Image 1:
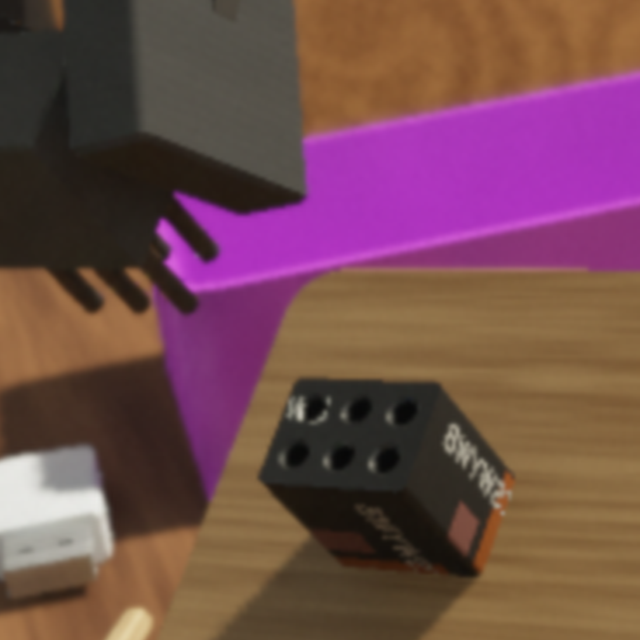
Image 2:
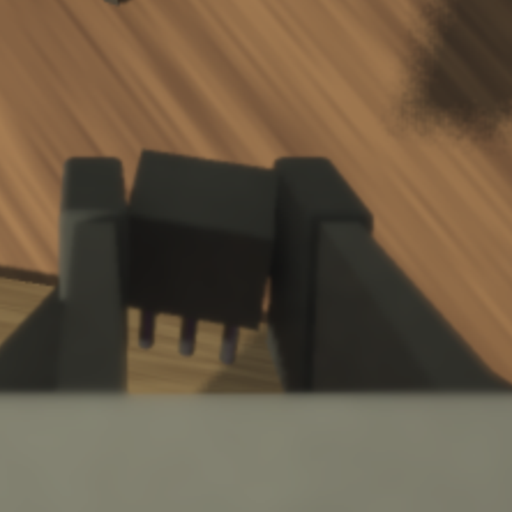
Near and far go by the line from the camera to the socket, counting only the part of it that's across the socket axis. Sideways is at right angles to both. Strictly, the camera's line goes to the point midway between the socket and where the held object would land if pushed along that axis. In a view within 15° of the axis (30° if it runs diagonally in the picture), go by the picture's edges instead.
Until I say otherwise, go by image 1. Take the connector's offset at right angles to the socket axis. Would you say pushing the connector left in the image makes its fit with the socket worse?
Yes

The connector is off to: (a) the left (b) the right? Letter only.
a

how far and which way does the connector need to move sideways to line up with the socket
3.6 mm right

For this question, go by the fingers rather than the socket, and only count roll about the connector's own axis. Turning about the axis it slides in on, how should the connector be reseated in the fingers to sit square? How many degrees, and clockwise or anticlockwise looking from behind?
12 degrees anticlockwise

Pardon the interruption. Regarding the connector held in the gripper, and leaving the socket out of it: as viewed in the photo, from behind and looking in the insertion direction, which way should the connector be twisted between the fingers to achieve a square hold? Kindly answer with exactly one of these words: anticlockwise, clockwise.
anticlockwise
